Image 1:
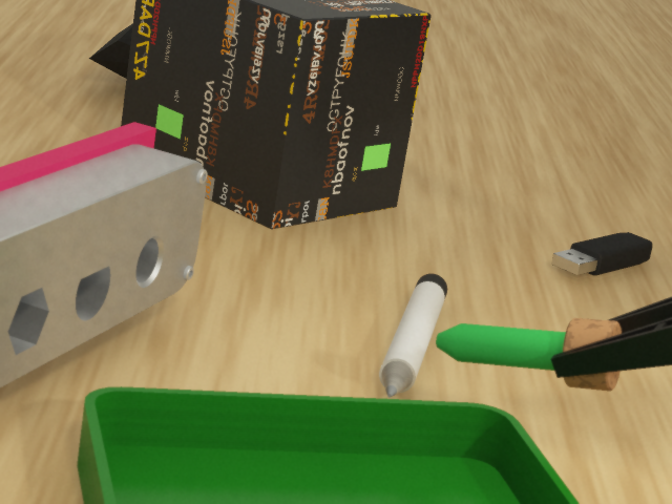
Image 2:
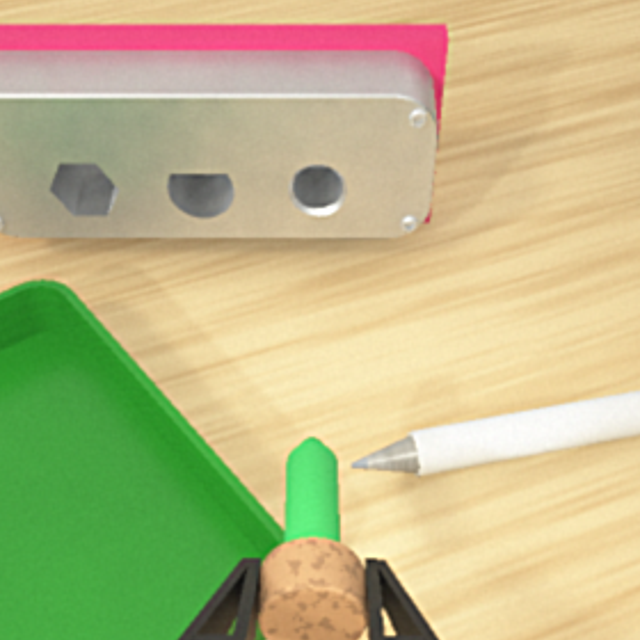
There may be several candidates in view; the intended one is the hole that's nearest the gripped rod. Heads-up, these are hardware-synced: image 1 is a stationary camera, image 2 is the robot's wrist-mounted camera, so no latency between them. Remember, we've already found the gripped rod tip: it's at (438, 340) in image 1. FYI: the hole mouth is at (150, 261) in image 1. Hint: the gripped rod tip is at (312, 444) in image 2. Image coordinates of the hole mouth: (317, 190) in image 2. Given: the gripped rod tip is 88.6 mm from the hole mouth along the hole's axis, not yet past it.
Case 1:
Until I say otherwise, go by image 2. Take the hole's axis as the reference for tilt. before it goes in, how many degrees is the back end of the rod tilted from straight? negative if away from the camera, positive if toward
+12°
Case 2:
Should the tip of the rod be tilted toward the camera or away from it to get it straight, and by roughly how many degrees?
Toward the camera, 12°
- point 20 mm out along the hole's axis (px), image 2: (316, 239)
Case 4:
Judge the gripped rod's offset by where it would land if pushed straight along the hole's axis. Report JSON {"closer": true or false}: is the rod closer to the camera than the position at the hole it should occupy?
{"closer": true}
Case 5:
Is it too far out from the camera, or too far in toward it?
Too far in toward the camera, 3.2 mm.
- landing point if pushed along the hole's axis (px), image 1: (151, 251)
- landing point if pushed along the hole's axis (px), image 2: (317, 179)
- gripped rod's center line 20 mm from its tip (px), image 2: (312, 510)
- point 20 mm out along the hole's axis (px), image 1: (211, 280)
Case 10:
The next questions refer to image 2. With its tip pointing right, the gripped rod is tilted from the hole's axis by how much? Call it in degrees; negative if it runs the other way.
-1
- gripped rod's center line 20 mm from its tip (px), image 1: (510, 346)
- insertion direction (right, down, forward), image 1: [-0.90, -0.27, 0.34]
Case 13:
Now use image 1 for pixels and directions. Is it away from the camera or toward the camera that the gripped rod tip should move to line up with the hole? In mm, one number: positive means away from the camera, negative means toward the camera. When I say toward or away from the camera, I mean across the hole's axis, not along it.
1.2
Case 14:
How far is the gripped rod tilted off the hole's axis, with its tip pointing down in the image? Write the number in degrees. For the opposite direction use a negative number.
12
